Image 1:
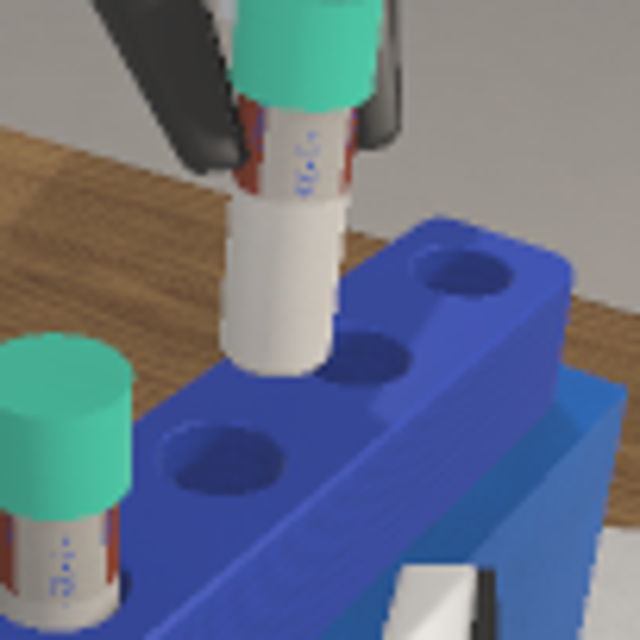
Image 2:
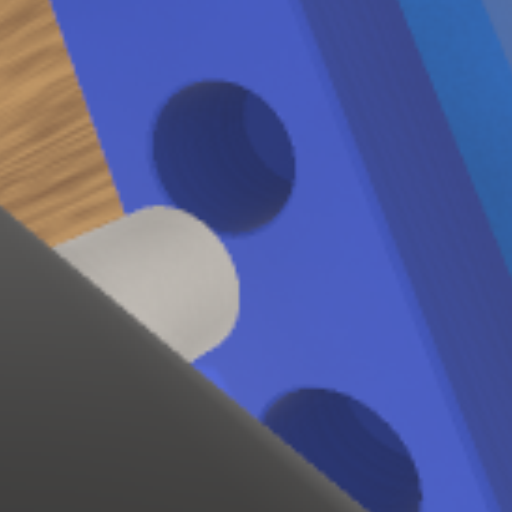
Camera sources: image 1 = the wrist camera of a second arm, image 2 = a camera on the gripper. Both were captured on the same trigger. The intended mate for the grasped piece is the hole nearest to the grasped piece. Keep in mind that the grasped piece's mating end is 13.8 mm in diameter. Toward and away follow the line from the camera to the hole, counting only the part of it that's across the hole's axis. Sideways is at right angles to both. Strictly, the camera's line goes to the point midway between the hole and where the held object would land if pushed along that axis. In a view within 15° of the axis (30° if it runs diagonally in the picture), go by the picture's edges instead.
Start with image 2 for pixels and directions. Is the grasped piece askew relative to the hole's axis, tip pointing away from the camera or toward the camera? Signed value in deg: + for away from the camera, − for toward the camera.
-2
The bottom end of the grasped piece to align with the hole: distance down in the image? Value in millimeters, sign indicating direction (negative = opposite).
-8.4
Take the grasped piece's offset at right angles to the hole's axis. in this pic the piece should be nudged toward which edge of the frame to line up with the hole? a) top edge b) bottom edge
a
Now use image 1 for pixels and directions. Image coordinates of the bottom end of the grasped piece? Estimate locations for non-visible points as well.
[274, 350]
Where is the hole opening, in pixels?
[220, 456]
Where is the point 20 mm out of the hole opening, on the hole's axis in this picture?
[227, 317]
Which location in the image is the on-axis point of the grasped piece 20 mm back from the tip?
[288, 207]
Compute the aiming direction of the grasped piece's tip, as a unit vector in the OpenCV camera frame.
[-0.14, 0.88, 0.45]
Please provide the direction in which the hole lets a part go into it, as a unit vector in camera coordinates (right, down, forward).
[-0.11, 0.89, 0.44]
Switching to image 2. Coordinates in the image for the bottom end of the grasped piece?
[177, 276]
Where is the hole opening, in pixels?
[218, 157]
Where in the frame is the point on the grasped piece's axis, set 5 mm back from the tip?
[147, 291]
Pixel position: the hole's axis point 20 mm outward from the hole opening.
[108, 202]
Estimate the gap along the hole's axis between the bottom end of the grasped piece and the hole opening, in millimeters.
11.9
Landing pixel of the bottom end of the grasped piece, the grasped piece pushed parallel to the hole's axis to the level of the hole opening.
[237, 242]
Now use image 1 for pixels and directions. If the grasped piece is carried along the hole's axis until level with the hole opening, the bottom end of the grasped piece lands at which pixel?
[268, 430]
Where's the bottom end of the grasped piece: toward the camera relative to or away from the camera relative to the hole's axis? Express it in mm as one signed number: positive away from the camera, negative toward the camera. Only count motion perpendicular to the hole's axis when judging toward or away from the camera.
6.6
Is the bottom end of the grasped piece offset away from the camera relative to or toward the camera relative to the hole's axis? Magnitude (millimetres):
6.6 mm away
